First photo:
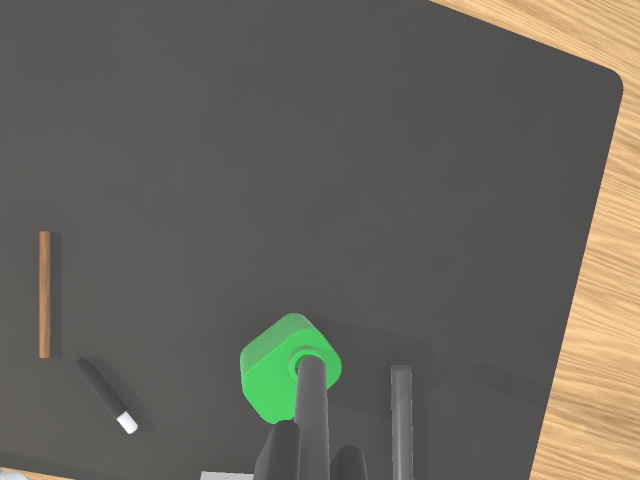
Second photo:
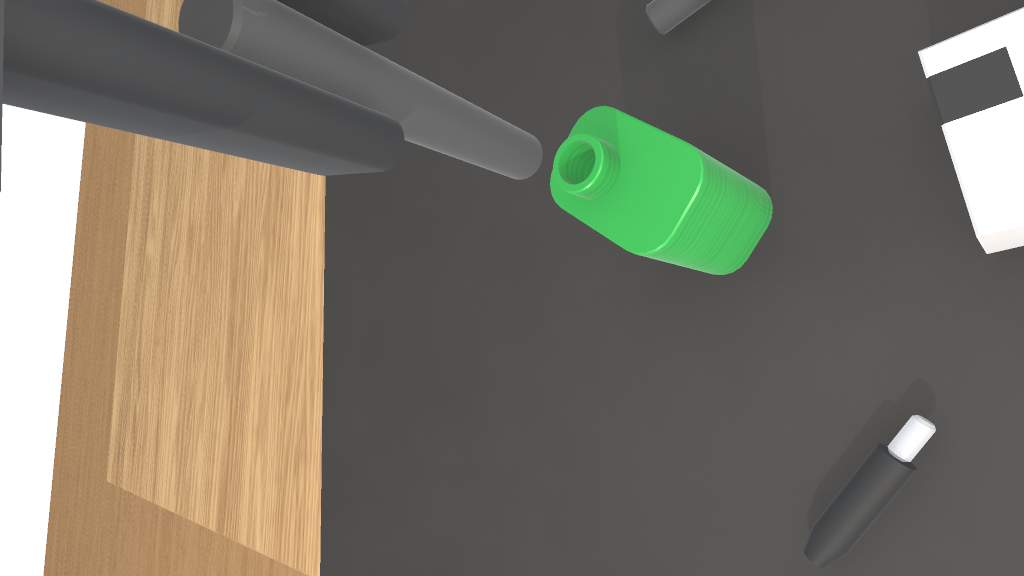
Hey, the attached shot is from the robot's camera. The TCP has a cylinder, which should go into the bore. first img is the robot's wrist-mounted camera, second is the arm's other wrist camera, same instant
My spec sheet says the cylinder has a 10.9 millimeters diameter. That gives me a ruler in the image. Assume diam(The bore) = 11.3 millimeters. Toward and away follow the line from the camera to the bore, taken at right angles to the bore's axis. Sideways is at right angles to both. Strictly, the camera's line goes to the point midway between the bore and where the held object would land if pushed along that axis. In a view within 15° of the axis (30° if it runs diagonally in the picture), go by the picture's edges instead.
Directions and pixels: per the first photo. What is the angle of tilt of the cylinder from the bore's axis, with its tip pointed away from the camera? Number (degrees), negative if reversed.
-5
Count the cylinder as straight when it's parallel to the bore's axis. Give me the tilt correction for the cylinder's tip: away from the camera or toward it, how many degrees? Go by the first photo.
Away from the camera, 5°
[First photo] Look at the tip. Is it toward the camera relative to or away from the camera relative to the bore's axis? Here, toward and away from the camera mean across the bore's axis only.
toward
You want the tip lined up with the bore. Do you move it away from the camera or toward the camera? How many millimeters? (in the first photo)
3.9 mm away
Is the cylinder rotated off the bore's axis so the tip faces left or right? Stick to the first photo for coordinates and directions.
right
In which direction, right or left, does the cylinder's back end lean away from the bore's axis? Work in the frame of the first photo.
left
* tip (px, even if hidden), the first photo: (312, 368)
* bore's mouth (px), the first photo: (307, 367)
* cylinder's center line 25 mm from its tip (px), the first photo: (311, 401)
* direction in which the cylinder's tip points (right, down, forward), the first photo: [0.00, -0.20, 0.98]
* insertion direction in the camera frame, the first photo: [-0.18, 0.00, 0.98]
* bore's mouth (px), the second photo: (576, 162)
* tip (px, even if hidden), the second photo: (522, 156)
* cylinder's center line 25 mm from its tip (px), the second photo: (467, 132)
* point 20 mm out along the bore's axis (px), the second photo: (525, 141)
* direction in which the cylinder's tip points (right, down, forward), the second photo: [0.45, 0.00, 0.89]
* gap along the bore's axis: 16.7 mm
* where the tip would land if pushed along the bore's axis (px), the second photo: (564, 173)
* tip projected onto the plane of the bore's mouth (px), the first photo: (305, 358)
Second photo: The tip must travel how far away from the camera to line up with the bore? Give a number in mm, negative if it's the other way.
-2.2
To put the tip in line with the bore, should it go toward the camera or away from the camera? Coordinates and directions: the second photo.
toward
